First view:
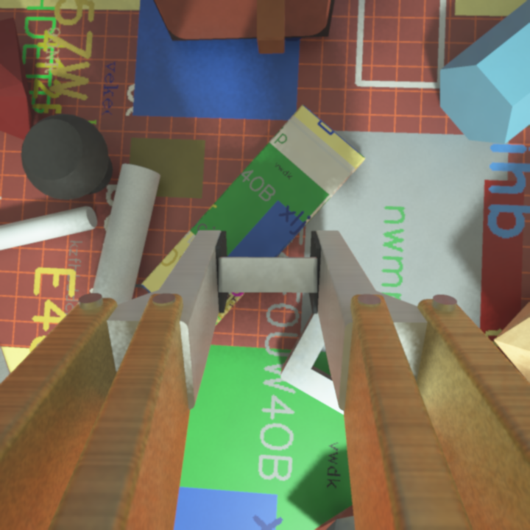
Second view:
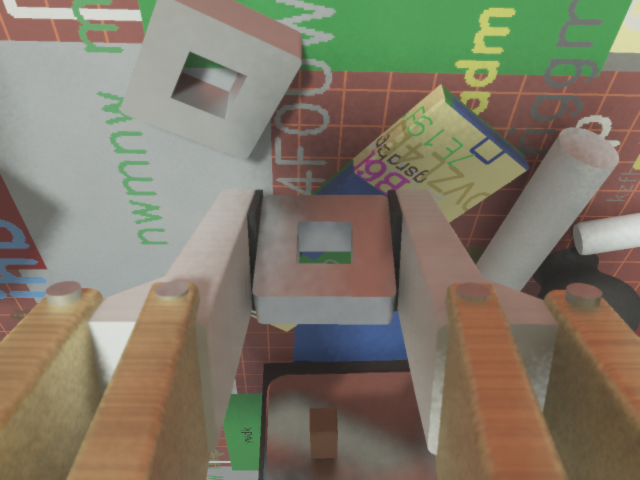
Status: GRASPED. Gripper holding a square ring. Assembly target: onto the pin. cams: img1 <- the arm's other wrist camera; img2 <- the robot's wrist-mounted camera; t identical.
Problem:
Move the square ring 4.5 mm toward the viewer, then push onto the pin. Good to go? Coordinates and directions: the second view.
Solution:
Yes. It's already straight, so go ahead.
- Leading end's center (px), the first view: (268,259)
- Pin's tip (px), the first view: (271,47)
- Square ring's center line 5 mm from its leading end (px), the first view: (268,275)
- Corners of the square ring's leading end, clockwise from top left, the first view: (218,256), (317,257), (308,262), (228,261)
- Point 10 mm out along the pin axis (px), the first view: (271,78)
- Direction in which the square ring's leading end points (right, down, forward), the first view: [0.00, -1.00, 0.04]
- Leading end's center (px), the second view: (324,271)
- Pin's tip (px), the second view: (323,420)
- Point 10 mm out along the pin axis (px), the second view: (323,405)
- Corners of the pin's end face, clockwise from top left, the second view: (311,409), (334,408), (335,431), (311,432)
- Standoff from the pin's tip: 65.7 mm
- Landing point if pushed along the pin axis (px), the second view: (325,406)
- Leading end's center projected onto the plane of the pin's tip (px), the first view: (269,55)
